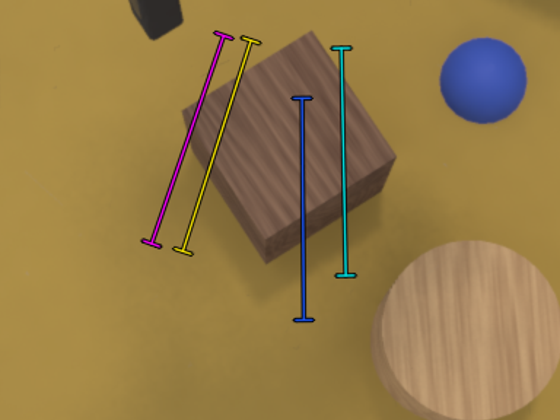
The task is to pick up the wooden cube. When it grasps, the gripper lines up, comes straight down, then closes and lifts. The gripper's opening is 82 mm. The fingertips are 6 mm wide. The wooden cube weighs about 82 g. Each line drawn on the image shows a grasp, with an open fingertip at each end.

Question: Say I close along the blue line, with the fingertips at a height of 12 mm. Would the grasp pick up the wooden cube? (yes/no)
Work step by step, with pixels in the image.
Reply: Open fingertips: (302, 98) and (303, 320)
Way in: a finger hits the wooden cube at (315, 39).
Answer: no
